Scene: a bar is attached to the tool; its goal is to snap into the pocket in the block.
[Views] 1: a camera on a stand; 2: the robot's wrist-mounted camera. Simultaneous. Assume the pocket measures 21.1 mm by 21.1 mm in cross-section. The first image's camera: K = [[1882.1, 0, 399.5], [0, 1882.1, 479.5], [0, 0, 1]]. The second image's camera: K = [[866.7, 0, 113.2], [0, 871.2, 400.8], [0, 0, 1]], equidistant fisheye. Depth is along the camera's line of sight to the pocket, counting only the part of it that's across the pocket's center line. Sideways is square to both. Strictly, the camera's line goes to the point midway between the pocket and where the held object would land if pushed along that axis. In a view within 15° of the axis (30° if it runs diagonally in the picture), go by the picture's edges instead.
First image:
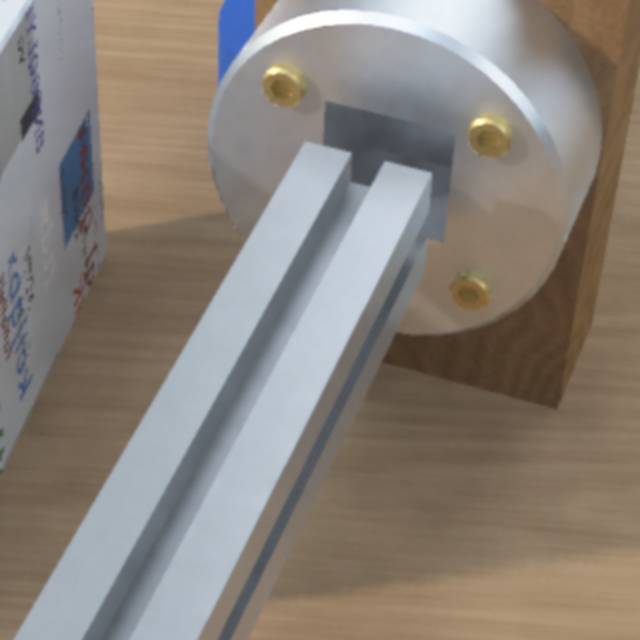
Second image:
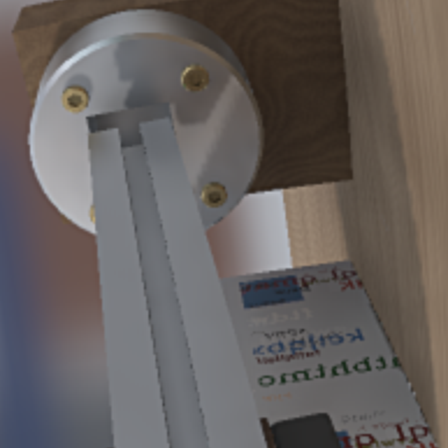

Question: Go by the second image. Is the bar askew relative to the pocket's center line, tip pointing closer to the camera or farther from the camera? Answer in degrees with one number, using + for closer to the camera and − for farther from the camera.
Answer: -1
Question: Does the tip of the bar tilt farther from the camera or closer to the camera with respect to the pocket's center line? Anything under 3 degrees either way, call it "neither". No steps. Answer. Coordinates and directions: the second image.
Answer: neither
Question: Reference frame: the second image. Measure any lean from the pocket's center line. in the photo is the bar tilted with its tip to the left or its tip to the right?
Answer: left
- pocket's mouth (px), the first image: (385, 173)
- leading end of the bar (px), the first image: (366, 208)
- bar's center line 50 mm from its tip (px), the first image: (246, 433)
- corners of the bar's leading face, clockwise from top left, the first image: (305, 141), (432, 173), (424, 273), (303, 241)
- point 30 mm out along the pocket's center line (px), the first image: (320, 285)
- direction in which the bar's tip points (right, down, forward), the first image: [0.31, -0.70, 0.64]
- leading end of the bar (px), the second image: (136, 162)
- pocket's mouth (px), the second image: (135, 146)
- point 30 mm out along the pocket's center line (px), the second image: (136, 201)
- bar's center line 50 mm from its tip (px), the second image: (156, 268)
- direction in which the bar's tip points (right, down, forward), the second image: [-0.06, -0.64, 0.76]
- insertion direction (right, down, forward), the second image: [0.01, -0.65, 0.76]
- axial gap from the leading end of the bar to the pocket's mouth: 0.0097 m
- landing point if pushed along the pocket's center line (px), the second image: (135, 146)
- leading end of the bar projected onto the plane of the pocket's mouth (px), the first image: (385, 174)
